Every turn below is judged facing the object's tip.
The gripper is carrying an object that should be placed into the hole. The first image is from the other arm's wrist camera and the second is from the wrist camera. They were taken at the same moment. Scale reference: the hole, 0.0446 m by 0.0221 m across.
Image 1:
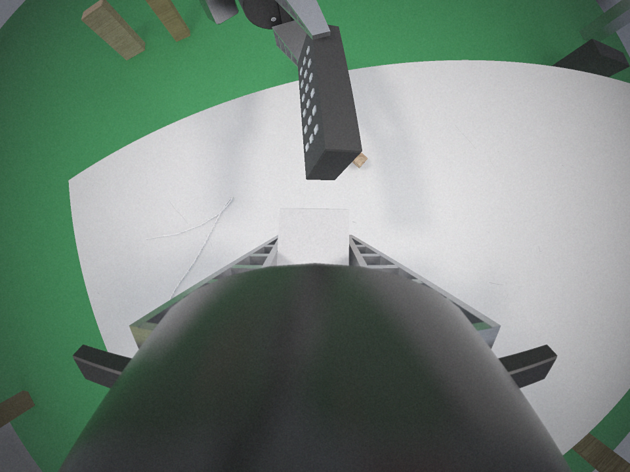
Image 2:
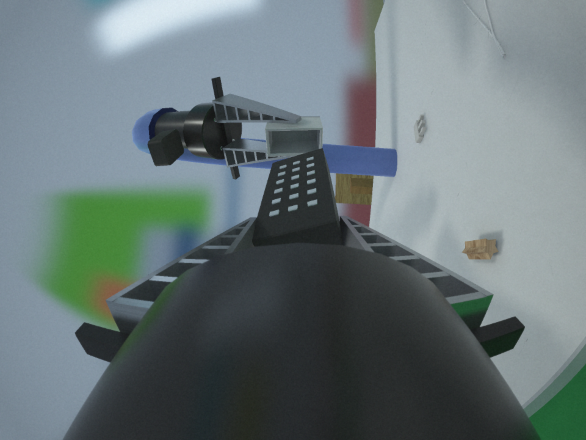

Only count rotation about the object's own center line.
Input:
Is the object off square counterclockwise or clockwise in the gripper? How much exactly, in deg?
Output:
17° clockwise
